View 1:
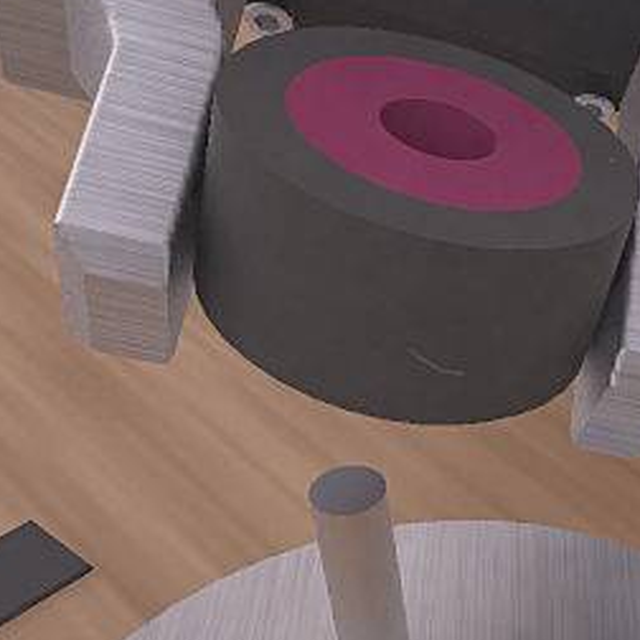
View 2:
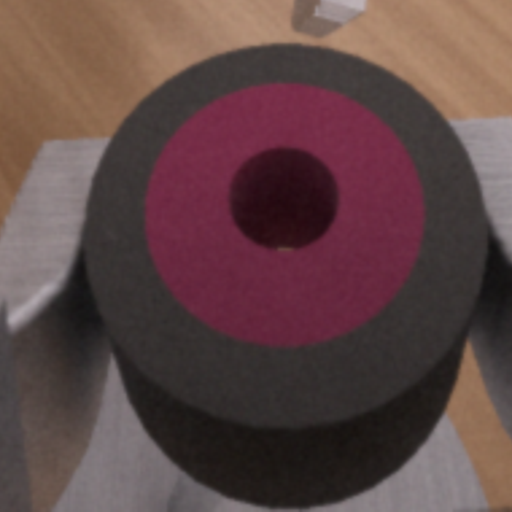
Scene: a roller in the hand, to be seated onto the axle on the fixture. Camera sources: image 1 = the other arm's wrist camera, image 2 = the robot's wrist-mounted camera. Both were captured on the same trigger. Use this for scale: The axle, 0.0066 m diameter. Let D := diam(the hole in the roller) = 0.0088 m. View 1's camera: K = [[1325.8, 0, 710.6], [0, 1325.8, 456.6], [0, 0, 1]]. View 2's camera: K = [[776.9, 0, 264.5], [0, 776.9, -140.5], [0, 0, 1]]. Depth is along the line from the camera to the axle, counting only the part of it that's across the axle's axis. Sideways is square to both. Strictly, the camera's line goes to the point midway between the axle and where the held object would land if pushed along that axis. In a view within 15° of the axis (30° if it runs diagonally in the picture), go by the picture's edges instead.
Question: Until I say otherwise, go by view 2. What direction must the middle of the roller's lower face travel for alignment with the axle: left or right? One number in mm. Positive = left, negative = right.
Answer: -2.0
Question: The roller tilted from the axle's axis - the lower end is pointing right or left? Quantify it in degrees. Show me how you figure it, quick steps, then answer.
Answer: Lower end at (287, 296)
10 mm back along its center line: (285, 238)
If it were straight, that would be at (319, 238)
The difference has a component of 29.5 px left
At about 12.38 px/mm, that's 29.5 / 12.38 = 2.4 mm
Its back end leans asin(2.4 / 10) = 14° that way, so its lower end points right
=> right, 14 degrees
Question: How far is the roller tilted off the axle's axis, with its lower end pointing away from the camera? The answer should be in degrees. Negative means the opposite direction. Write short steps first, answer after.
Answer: Lower end at (287, 296)
10 mm back along its center line: (285, 238)
If it were straight, that would be at (319, 238)
The difference has a component of 16.6 px toward the camera
At about 10.52 px/mm, that's 16.6 / 10.52 = 1.6 mm
Its back end leans asin(1.6 / 10) = 9° that way, so its lower end points away from the camera
=> 9
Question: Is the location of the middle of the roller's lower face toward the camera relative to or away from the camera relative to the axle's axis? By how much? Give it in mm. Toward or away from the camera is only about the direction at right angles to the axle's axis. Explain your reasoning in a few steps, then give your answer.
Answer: View 2: lower end at (287, 296), axle at (295, 325)
View 1: lower end at (397, 306), axle at (347, 490)
Let g be the gap along the axis, d the offset away from view 2's camera, and s the offset to the right in view 2
s ≈ -2.0 mm
In view 2 it looks 1.5 mm out along the axis: 0.49 g + 0.87 d + 0.02 s = 1.5
In view 1 it looks 14.1 mm out along the axis: 0.76 g - 0.45 d + 0.46 s = 14.1
Solving: g = 15.6 mm, d = -7.0 mm
=> toward, 7.0 mm
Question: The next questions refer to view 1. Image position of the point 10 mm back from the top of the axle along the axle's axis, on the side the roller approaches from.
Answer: (331, 397)
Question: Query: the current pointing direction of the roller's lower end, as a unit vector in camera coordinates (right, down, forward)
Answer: [-0.33, 0.74, 0.58]
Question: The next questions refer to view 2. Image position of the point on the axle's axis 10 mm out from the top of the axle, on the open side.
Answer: (321, 279)
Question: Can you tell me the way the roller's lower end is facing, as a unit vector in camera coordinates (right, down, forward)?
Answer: [0.04, 0.82, 0.58]
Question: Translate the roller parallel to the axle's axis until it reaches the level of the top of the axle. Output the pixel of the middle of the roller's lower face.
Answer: (246, 370)
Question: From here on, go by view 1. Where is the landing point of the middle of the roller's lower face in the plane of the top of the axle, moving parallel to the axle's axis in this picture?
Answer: (416, 452)
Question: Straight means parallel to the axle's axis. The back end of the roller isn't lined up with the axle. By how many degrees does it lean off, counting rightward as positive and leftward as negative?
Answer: +16°
